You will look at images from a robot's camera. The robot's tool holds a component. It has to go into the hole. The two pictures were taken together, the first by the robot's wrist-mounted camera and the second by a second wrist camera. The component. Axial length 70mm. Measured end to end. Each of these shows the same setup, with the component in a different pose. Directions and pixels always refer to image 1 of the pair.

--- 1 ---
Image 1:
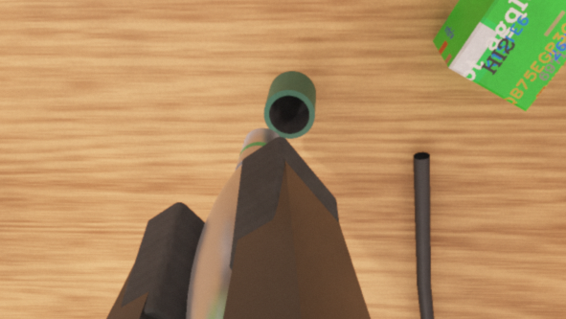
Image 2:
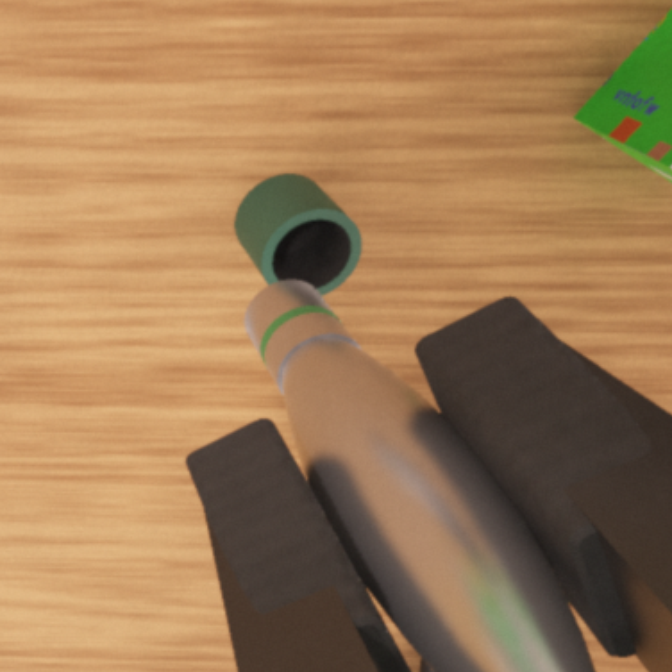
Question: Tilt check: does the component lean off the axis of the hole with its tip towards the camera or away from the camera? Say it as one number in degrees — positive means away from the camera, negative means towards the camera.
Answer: 0
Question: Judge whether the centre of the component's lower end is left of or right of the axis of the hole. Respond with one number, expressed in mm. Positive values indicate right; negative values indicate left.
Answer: -4.8
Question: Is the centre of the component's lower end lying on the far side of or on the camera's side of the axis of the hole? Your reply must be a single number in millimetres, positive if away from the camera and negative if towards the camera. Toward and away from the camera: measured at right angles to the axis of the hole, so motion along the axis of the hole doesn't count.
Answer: +5.3
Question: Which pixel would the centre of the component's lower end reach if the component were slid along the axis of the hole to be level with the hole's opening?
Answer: [267, 129]

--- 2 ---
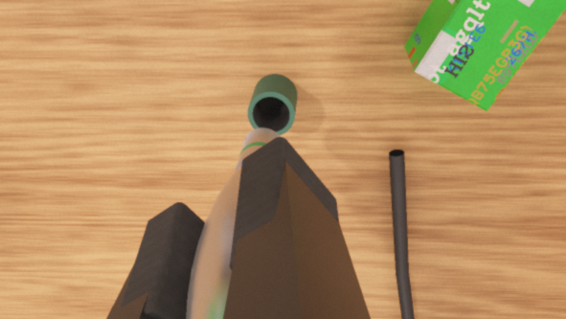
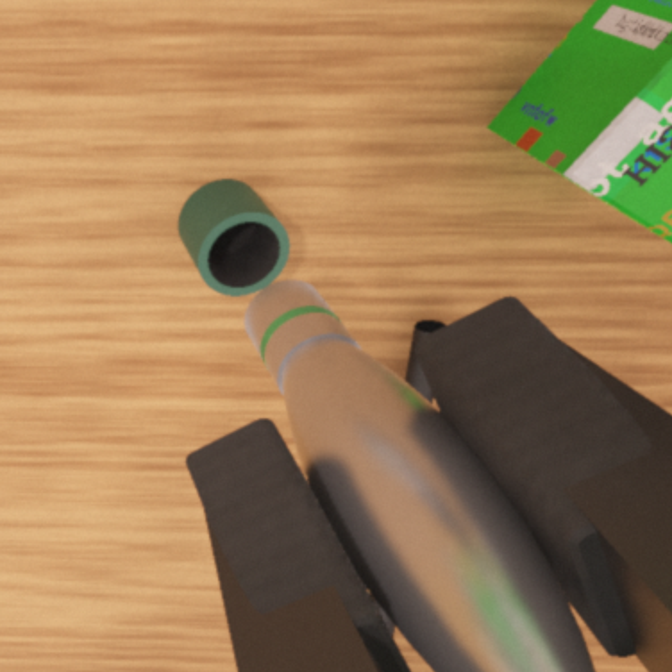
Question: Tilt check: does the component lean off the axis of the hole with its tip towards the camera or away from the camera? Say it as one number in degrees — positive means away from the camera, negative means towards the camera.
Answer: 0
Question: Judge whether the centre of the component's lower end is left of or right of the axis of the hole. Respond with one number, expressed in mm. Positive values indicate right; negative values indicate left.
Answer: 0.0
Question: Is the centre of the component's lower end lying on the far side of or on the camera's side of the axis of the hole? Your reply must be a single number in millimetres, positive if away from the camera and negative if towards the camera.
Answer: 0.0
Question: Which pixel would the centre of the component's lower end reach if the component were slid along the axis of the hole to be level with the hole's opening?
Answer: [271, 114]
